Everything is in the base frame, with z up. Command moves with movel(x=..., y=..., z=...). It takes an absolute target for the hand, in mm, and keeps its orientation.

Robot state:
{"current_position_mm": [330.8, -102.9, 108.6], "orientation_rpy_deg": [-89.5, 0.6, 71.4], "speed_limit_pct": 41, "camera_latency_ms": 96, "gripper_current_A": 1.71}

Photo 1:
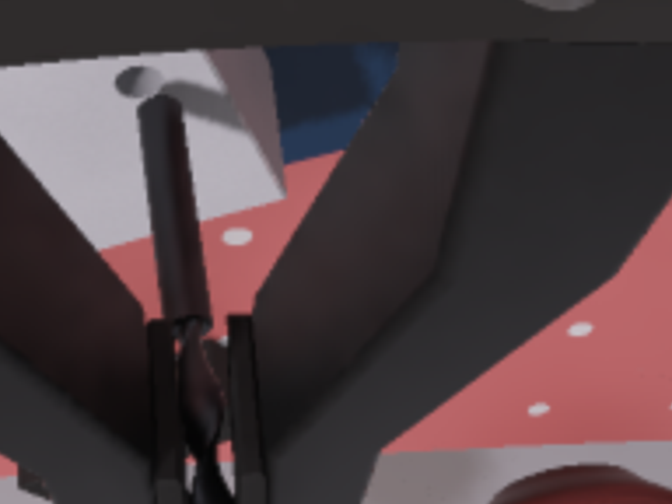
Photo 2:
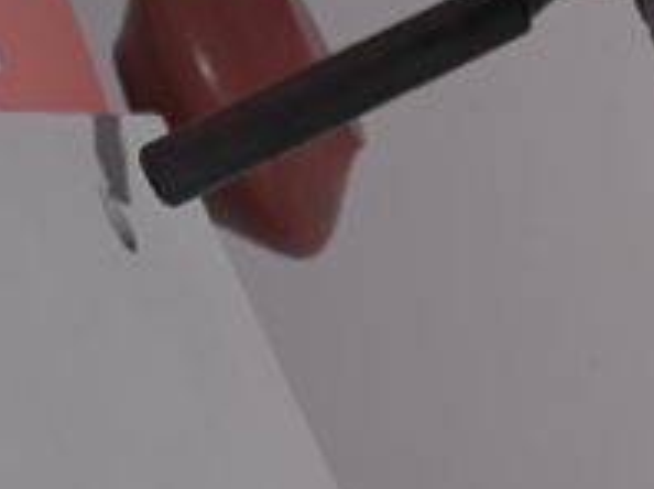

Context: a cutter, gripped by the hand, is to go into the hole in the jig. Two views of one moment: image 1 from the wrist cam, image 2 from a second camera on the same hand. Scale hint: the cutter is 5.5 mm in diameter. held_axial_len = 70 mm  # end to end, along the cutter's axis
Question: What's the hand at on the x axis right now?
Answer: 330.8
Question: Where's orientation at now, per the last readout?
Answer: [-89.5, 0.6, 71.4]
